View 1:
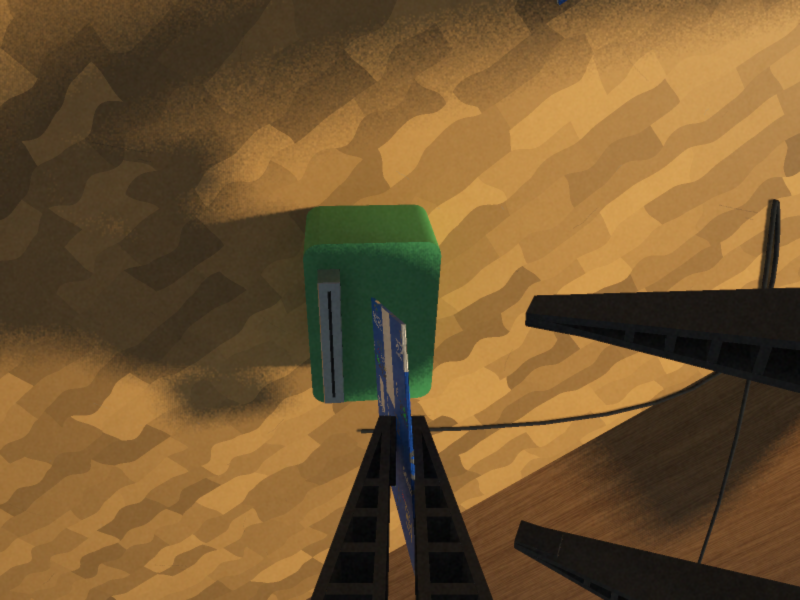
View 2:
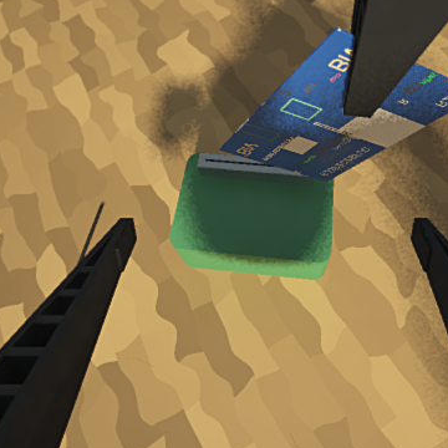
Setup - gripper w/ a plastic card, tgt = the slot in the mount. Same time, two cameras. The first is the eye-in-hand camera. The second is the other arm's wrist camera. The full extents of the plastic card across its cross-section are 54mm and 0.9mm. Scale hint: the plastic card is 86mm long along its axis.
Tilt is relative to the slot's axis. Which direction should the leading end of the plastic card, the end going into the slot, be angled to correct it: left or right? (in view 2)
right

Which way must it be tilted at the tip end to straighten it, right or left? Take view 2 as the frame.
right

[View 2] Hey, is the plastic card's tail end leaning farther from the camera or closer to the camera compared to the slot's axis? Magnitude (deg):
6 degrees closer

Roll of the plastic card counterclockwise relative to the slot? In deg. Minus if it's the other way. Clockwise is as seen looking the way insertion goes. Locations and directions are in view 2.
2

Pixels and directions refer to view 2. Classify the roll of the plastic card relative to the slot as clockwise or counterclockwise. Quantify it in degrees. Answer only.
2 degrees counterclockwise

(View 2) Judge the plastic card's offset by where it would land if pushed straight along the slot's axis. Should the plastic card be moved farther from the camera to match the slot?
Yes

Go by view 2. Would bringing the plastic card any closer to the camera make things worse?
Yes
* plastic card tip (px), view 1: [377, 373]
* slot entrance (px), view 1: [331, 347]
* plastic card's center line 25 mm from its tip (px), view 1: [383, 389]
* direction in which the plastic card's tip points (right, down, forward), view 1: [-0.12, -0.06, 0.99]
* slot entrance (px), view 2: [256, 164]
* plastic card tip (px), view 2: [275, 166]
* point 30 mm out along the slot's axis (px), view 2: [252, 135]
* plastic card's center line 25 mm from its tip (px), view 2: [305, 144]
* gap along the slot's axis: 32 mm
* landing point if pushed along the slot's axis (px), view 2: [276, 195]
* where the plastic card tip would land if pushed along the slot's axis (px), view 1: [371, 321]
